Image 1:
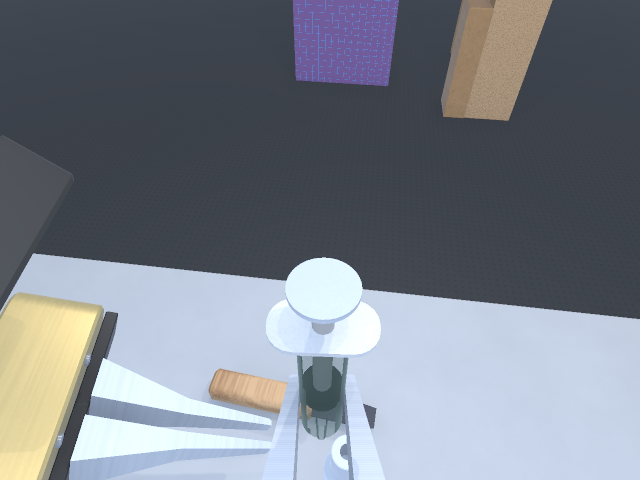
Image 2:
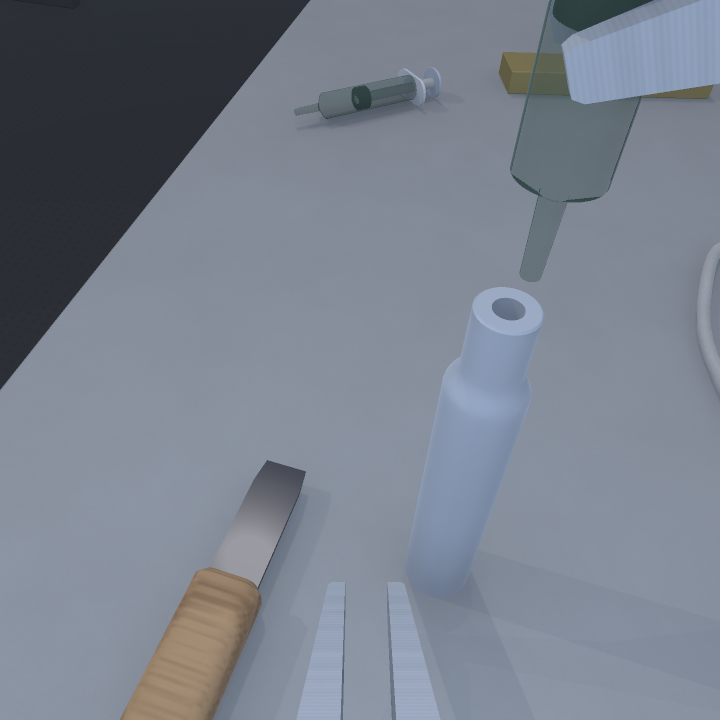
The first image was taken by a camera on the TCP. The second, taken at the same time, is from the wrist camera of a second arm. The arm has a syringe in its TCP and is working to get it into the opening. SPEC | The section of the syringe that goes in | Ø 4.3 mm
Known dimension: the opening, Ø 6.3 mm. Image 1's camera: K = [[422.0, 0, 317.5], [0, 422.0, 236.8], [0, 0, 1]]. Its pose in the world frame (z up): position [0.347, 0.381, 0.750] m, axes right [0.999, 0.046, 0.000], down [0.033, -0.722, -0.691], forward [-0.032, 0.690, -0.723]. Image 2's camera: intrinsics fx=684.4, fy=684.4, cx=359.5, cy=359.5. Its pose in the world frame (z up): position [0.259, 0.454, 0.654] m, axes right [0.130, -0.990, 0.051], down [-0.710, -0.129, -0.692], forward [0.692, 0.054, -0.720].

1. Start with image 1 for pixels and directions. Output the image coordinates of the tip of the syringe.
[321, 435]

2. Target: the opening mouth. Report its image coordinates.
[347, 451]

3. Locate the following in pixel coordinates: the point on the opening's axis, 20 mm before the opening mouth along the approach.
[350, 433]

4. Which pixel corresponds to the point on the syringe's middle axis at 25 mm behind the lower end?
[321, 408]

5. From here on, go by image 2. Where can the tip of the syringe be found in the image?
[530, 275]

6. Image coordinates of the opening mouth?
[508, 308]

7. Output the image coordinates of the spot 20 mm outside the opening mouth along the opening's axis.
[534, 217]

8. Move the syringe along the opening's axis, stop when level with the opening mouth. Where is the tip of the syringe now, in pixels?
[508, 348]

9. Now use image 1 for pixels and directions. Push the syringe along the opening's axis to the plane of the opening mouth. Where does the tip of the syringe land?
[321, 449]

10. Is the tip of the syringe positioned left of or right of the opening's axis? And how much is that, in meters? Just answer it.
0.011 m left

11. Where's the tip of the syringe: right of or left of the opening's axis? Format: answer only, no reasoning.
Left

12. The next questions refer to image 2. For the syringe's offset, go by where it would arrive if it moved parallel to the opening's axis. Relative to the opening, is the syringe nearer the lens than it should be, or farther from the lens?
Nearer
